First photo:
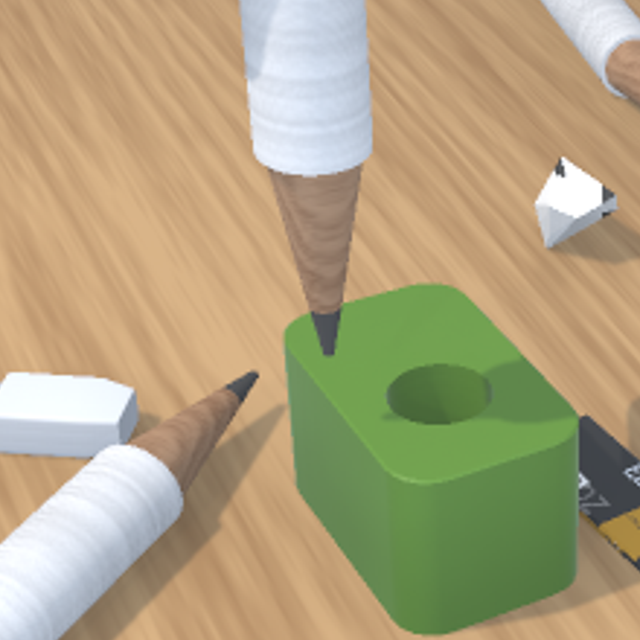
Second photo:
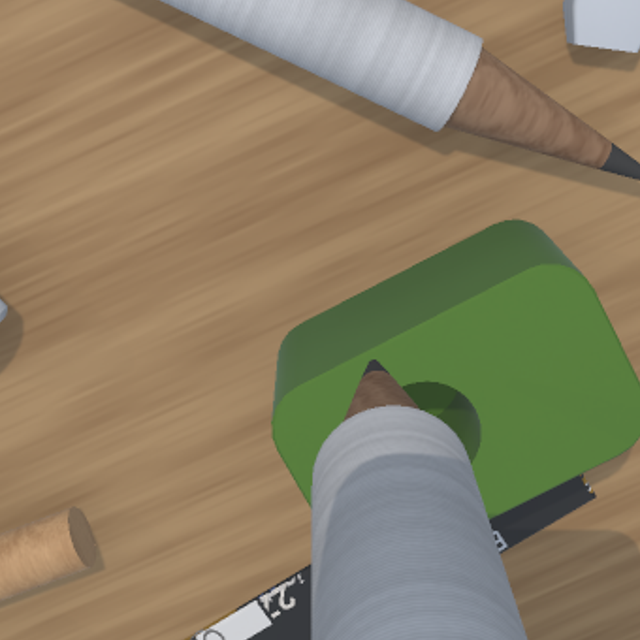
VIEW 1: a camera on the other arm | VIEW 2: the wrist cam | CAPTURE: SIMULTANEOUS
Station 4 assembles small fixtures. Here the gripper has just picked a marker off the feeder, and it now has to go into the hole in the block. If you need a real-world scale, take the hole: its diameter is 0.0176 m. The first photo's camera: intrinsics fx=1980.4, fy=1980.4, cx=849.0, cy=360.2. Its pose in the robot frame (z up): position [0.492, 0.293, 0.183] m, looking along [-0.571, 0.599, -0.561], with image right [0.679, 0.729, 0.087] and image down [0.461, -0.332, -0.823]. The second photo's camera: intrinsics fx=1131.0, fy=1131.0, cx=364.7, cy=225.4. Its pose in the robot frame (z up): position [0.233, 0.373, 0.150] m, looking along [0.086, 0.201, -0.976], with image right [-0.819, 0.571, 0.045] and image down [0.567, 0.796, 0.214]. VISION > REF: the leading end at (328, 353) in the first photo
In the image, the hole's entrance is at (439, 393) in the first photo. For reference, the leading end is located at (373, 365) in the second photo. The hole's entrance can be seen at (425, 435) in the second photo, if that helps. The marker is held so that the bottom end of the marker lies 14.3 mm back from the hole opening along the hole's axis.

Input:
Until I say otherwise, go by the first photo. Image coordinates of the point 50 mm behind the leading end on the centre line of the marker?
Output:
(307, 67)

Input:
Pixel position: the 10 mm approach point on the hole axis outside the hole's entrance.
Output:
(437, 344)

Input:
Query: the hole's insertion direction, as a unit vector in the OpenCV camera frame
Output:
[-0.09, 0.82, 0.56]

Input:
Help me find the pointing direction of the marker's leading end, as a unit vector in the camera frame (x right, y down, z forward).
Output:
[-0.09, 0.82, 0.56]

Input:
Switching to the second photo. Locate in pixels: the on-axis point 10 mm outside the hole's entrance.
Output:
(431, 462)

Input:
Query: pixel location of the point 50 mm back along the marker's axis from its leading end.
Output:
(401, 539)

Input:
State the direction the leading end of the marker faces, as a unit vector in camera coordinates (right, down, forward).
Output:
[-0.05, -0.21, 0.98]

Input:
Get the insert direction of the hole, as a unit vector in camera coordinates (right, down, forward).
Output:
[-0.05, -0.21, 0.98]

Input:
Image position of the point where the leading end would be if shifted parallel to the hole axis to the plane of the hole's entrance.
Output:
(368, 333)

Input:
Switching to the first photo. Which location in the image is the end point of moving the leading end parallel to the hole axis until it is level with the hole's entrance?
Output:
(334, 426)

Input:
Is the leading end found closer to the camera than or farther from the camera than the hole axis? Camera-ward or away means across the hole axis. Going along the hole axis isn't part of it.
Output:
closer

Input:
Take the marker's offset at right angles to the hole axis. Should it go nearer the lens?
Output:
No

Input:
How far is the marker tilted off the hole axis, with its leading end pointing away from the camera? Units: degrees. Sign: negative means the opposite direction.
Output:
0.0
